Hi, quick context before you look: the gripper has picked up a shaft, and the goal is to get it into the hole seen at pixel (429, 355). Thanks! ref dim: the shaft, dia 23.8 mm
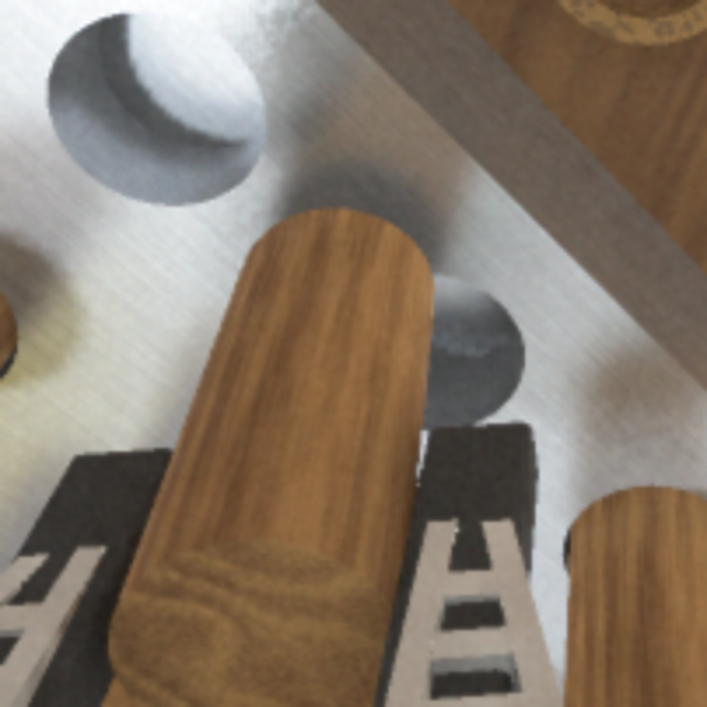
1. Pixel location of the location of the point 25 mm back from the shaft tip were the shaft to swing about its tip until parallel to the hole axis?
(292, 419)
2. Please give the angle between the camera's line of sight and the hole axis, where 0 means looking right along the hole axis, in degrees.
36.3
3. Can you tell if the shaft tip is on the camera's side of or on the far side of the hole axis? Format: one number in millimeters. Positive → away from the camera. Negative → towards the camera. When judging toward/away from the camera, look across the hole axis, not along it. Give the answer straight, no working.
-11.1
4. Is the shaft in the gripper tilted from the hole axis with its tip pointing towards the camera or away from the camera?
Away
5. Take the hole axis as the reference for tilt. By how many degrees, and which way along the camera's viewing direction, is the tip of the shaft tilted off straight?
2.0° away from the camera
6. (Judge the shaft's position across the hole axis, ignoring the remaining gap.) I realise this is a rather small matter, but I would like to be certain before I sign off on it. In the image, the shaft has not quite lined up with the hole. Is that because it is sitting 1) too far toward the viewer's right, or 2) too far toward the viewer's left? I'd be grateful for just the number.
2
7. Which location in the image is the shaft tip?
(338, 292)
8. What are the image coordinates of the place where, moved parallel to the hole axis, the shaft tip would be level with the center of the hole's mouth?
(348, 263)
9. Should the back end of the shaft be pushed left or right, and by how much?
Left, 3.9°
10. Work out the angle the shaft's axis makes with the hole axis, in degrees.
4.4
